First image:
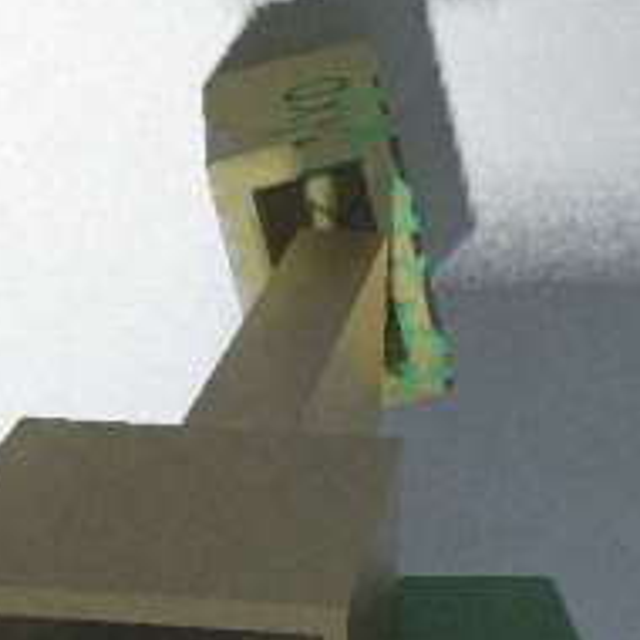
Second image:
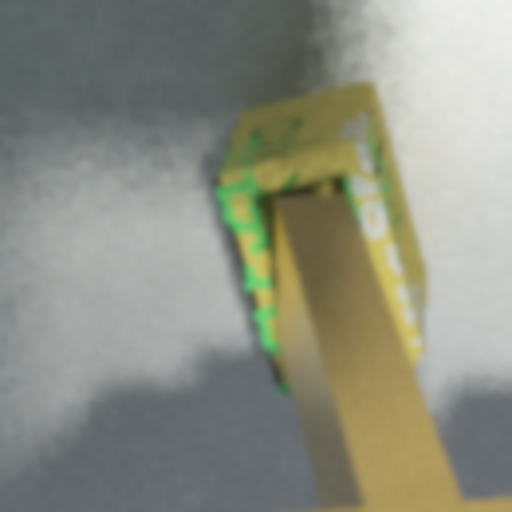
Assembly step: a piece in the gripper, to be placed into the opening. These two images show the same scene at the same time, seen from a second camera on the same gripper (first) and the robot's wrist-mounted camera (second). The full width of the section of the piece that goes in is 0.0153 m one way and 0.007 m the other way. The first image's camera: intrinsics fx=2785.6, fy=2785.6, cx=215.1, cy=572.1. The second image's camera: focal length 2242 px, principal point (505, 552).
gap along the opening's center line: 5 mm
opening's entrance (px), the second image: (321, 271)
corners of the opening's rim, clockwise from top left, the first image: (251, 192), (362, 165), (409, 364), (301, 390)

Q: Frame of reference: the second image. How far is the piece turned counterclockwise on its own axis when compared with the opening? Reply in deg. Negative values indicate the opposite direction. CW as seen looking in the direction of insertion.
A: -14

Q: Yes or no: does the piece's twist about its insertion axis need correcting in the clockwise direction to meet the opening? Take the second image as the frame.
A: No
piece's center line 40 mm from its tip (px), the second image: (368, 447)
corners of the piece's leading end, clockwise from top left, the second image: (284, 202), (335, 200), (338, 326), (288, 329)
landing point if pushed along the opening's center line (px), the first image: (338, 302)

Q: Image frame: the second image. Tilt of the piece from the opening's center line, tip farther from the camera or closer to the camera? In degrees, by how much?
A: closer, 3 deg
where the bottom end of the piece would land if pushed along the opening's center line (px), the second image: (314, 251)

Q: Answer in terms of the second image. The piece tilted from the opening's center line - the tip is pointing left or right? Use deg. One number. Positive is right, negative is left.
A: -11

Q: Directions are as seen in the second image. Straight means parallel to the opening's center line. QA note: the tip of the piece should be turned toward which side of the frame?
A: Right
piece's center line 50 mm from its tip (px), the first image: (256, 504)

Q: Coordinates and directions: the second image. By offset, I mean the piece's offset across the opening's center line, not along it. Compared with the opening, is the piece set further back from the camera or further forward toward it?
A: Further forward
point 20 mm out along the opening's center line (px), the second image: (309, 335)

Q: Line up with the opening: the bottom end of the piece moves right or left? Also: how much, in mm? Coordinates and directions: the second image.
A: right, 1 mm
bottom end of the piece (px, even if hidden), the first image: (342, 321)
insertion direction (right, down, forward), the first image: [-0.02, -0.41, 0.91]
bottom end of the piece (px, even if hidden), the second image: (311, 265)
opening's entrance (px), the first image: (331, 279)
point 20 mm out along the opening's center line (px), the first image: (347, 362)

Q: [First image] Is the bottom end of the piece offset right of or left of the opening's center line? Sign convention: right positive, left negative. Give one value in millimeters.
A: 0
